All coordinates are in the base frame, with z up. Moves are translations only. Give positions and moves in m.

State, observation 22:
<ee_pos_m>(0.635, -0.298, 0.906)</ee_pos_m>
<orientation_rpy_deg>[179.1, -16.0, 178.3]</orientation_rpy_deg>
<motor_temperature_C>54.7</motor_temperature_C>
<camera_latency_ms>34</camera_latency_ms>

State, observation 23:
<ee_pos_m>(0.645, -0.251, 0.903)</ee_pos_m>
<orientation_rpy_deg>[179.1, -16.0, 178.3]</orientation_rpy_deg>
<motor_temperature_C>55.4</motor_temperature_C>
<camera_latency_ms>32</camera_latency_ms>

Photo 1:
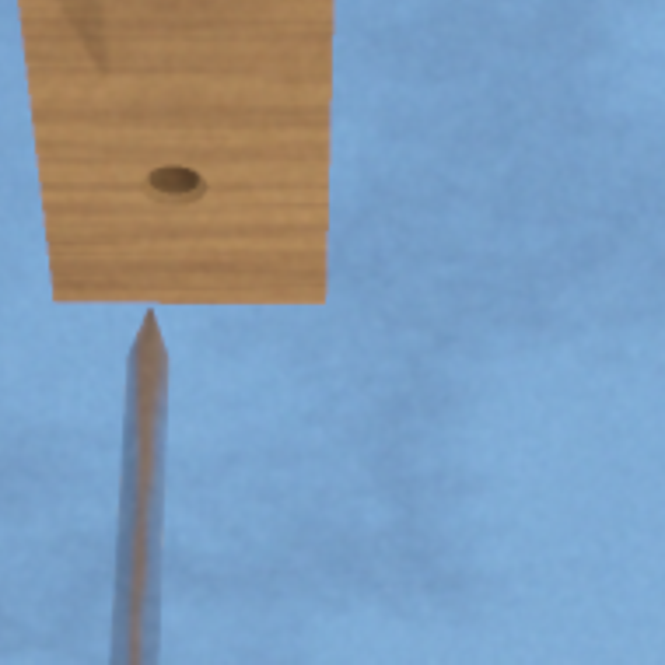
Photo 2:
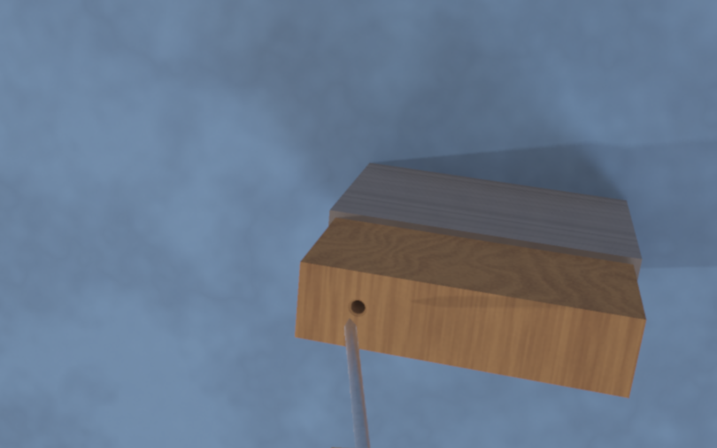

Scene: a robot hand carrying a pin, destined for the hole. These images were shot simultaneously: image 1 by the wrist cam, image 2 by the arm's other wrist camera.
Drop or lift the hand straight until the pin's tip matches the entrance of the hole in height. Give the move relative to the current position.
(0.000, 0.000, -0.007)

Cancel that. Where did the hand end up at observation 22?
(0.635, -0.298, 0.906)
